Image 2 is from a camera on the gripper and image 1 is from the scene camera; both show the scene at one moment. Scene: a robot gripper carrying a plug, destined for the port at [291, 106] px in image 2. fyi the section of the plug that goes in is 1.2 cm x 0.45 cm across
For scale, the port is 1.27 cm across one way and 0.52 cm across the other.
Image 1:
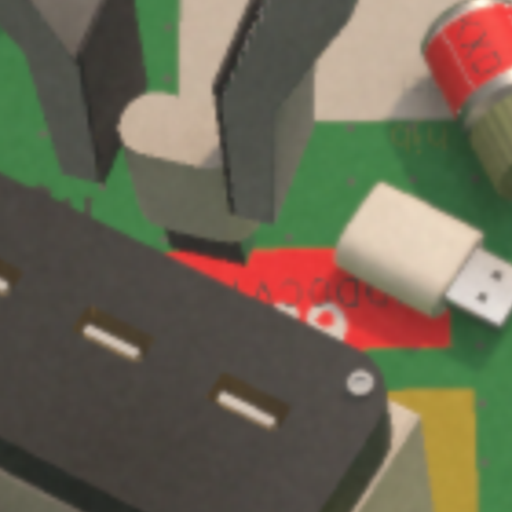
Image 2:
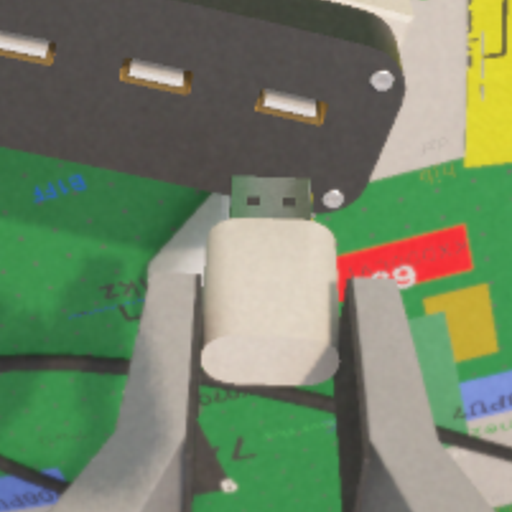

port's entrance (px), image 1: [249, 402]
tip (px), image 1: [213, 245]
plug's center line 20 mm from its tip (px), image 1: [195, 179]
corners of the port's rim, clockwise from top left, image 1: [223, 371], [293, 406], [275, 433], [205, 397]
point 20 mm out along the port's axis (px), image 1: [234, 338]
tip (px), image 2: [270, 187]
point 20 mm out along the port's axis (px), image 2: [294, 175]
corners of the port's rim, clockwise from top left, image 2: [261, 87], [329, 103], [320, 126], [253, 110]
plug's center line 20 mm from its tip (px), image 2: [270, 283]
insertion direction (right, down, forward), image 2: [0.13, -0.65, 0.75]
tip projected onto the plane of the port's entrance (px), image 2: [268, 71]
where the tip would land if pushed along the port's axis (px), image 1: [237, 353]
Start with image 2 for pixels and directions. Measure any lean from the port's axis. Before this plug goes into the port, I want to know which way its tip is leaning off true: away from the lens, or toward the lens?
Toward the lens
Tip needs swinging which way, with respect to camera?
Away from the camera.
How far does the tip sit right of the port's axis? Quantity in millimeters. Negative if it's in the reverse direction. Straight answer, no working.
-3.9
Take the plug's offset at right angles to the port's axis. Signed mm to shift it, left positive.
-3.9 mm
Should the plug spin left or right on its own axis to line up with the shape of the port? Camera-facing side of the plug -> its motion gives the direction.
right
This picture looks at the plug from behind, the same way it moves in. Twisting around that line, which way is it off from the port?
Counterclockwise.
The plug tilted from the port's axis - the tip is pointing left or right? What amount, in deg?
0°
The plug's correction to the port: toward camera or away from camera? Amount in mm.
Away from camera, 7.8 mm.
